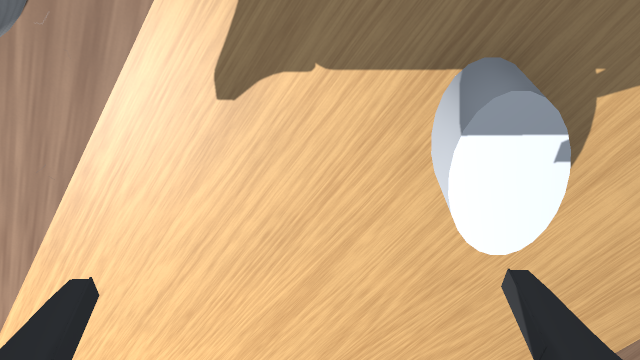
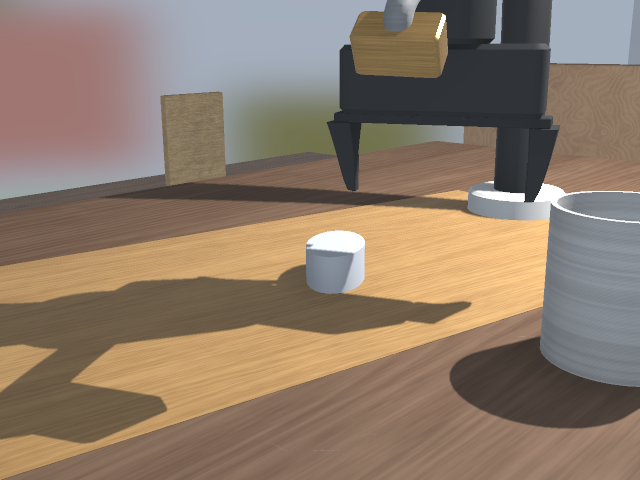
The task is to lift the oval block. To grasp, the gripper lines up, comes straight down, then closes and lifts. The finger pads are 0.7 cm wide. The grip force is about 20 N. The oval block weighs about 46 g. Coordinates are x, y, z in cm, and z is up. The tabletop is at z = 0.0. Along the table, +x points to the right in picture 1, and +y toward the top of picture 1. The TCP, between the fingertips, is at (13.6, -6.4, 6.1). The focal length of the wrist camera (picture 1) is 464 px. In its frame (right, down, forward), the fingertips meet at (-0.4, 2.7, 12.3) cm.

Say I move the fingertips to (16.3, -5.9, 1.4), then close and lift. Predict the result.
A finger hits the oval block on the way in.
